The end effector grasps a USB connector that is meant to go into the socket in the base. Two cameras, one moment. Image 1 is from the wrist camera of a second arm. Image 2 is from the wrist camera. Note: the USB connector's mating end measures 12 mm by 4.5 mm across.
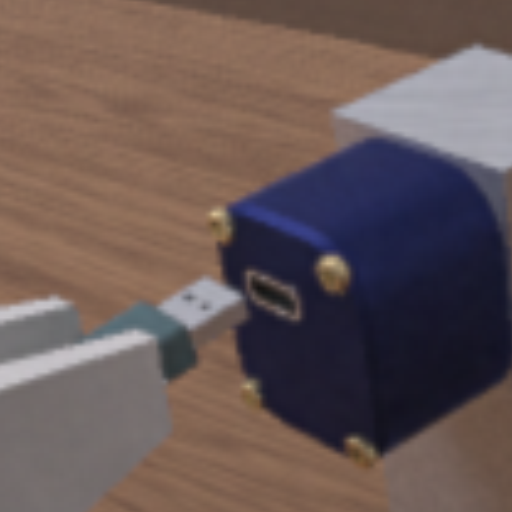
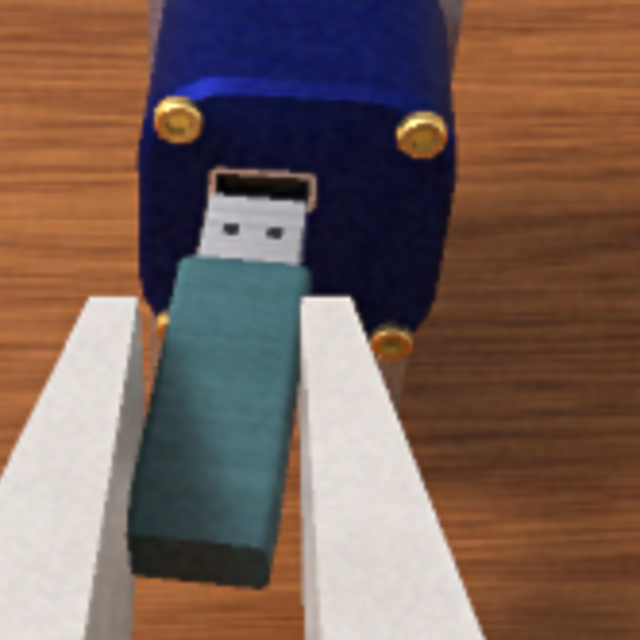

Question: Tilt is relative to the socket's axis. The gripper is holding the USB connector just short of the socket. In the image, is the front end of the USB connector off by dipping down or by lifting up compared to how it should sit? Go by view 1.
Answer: up
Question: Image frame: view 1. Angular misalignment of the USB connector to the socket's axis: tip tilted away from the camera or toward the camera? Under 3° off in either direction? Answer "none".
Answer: Toward
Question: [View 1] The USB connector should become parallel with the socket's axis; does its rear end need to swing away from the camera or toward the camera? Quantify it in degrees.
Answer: Toward, 8°
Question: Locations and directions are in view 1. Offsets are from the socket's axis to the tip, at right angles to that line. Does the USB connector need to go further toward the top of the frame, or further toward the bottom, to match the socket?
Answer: Further toward the bottom
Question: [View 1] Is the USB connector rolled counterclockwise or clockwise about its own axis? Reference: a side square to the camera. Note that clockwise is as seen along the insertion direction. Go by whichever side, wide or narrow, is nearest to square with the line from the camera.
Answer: Clockwise
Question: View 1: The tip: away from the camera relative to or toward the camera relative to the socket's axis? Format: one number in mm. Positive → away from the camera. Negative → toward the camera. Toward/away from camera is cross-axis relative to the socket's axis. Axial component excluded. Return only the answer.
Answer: -2.0
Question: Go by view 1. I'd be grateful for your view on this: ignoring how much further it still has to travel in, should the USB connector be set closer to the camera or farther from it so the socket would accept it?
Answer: farther
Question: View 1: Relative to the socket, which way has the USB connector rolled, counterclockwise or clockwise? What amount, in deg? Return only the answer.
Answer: Counterclockwise, 3°
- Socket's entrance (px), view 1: (273, 295)
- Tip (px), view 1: (227, 296)
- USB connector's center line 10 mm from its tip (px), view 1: (181, 325)
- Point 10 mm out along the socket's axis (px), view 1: (228, 319)
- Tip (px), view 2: (259, 210)
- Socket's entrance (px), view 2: (262, 190)
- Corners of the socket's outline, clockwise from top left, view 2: (215, 172), (310, 178), (308, 207), (214, 201)
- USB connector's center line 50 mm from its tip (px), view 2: (196, 561)
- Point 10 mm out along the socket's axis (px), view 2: (258, 239)
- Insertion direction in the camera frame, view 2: [0.05, -0.69, 0.73]
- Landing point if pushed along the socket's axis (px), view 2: (262, 165)
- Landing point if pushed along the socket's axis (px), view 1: (268, 274)
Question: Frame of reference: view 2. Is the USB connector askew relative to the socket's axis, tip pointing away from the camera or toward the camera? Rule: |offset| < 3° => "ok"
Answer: Toward
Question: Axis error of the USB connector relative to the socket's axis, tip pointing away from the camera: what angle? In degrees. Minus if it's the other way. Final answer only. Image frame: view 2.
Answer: -7
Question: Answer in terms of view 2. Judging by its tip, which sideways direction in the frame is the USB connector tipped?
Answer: Right
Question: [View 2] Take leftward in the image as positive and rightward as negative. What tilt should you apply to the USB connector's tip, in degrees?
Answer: 4°
